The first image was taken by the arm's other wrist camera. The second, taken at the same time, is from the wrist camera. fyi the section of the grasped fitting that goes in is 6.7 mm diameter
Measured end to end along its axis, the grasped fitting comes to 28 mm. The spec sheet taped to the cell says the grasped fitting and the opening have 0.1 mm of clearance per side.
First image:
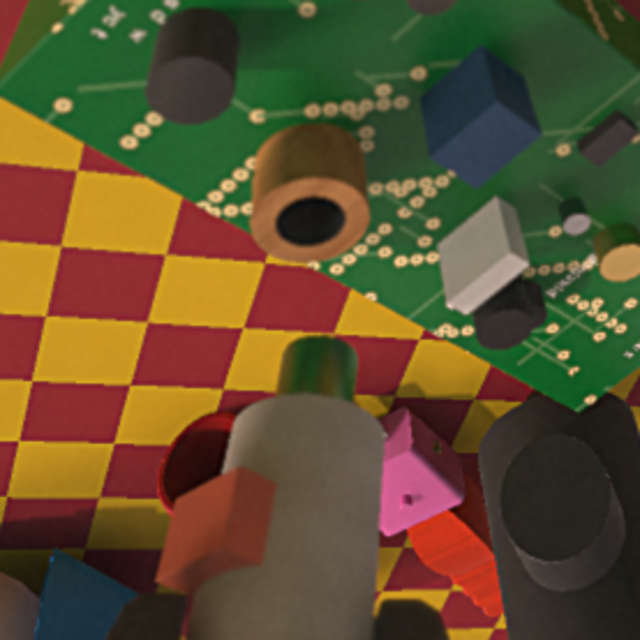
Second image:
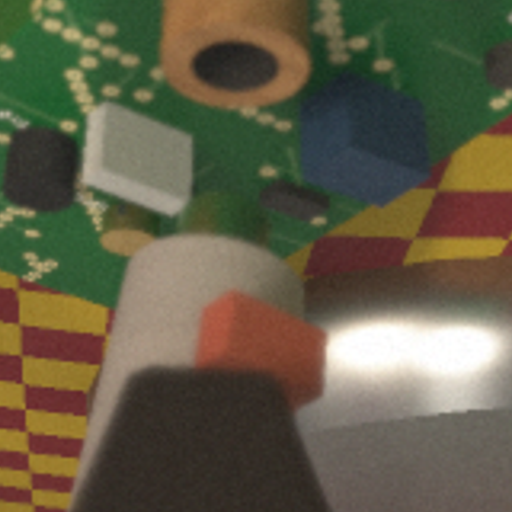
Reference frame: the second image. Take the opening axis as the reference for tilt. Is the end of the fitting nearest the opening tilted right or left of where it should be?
right

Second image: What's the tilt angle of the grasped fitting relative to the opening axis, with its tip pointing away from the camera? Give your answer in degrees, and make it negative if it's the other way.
9

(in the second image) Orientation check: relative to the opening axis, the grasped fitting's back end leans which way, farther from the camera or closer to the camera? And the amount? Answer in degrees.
9° closer

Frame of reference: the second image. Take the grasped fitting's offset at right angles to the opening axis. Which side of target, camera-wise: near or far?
Far.
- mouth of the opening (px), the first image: [310, 221]
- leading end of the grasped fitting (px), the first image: [320, 355]
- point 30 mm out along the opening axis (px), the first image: [315, 563]
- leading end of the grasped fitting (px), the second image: [226, 218]
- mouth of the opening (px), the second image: [235, 67]
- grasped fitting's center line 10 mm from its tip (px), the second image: [209, 326]
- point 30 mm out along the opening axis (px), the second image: [235, 413]
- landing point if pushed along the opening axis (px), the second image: [227, 72]
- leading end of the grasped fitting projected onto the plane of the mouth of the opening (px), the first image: [317, 226]
